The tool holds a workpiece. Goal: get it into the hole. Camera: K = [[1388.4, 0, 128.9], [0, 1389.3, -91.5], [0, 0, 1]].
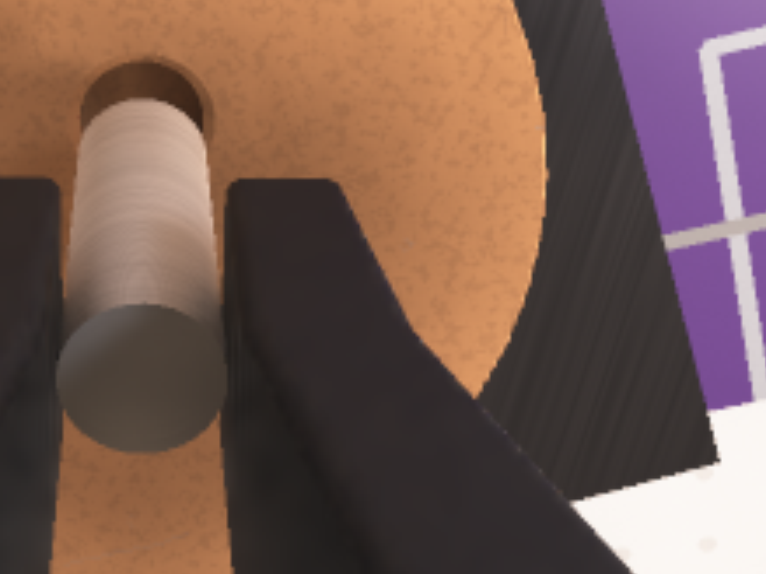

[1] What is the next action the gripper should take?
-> It's lined up and straight, so guide it straight in.
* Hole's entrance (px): [141, 122]
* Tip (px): [142, 158]
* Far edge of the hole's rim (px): [141, 179]
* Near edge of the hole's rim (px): [141, 64]
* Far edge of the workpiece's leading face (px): [142, 216]
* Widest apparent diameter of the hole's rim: 124 px
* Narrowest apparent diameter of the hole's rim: 114 px
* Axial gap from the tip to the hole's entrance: 8 mm
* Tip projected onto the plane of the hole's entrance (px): [141, 124]
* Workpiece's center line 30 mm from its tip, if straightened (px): [143, 328]
